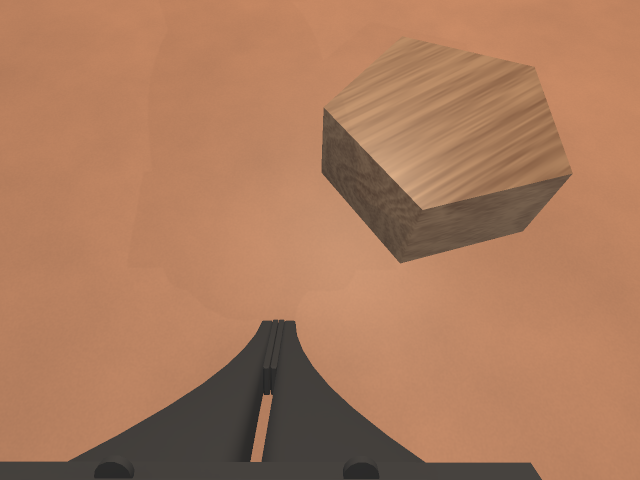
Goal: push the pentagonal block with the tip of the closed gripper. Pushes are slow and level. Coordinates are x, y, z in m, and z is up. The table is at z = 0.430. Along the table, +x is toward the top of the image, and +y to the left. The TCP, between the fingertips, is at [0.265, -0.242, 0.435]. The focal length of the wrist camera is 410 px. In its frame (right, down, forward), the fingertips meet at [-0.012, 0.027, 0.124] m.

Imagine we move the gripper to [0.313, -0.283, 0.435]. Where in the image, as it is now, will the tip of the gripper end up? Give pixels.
[399, 203]

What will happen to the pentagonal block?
It slides along with almost no turn.
